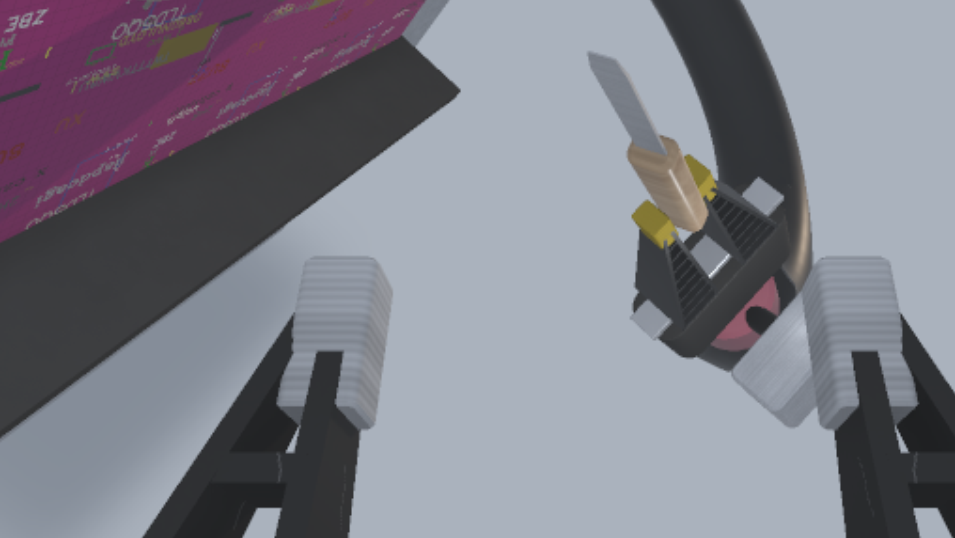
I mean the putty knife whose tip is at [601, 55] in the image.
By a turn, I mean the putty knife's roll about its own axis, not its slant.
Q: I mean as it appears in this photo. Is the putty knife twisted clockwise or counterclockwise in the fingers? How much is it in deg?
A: 20° counterclockwise

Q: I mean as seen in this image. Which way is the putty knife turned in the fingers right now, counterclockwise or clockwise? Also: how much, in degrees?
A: 20° counterclockwise

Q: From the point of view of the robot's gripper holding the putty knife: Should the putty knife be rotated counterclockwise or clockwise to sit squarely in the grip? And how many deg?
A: 20° counterclockwise
